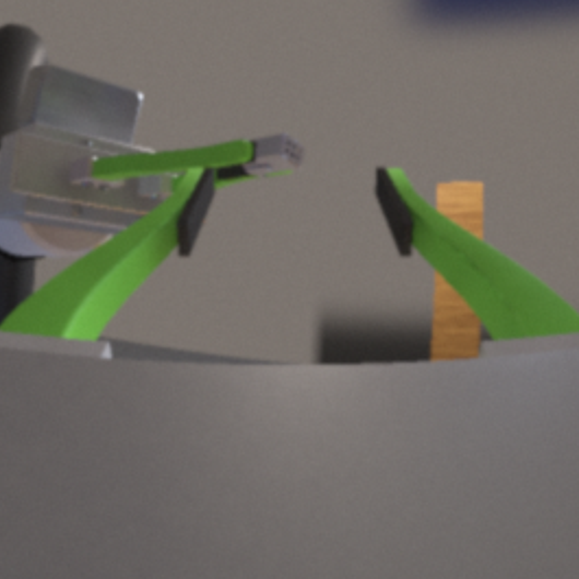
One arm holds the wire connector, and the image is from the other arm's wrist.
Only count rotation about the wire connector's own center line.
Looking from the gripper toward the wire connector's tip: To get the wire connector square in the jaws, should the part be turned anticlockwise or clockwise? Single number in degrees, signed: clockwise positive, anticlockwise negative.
17

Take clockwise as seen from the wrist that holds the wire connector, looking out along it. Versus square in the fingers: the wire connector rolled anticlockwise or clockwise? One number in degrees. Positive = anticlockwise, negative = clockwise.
17
